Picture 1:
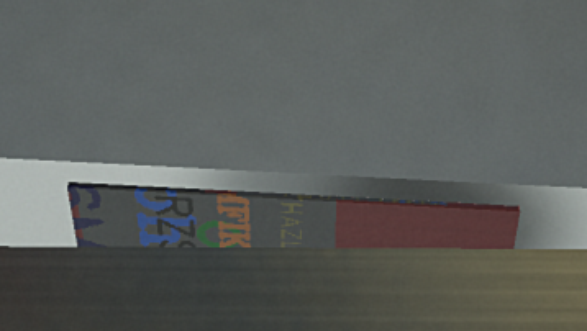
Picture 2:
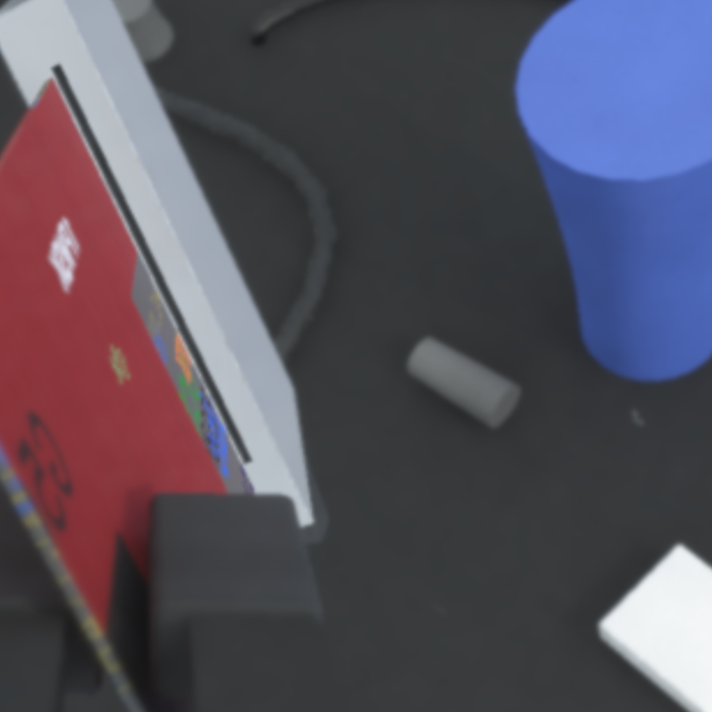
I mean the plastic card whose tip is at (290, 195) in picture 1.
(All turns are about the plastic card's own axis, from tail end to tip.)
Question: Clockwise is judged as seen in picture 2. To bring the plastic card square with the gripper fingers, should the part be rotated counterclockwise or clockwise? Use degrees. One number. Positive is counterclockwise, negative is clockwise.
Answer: -26.6
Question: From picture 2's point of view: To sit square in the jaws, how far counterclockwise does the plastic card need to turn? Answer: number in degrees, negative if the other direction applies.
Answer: -26.6
